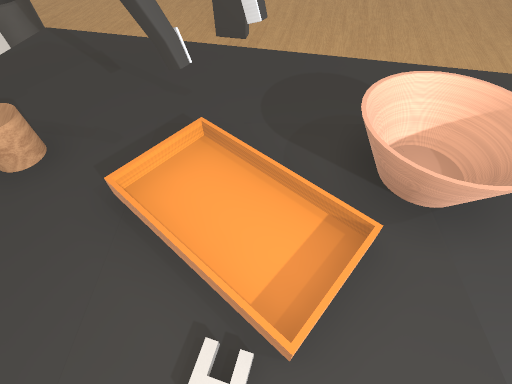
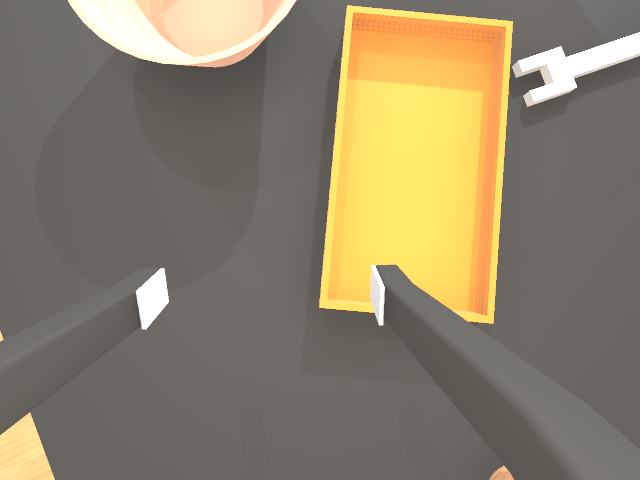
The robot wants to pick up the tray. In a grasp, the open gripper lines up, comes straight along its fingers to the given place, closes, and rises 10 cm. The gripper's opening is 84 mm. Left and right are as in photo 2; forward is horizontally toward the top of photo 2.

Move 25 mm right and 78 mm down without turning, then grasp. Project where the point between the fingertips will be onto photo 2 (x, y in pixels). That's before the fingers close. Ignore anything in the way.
(325, 275)

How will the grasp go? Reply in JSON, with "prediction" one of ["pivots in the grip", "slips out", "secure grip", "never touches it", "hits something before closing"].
{"prediction": "secure grip"}
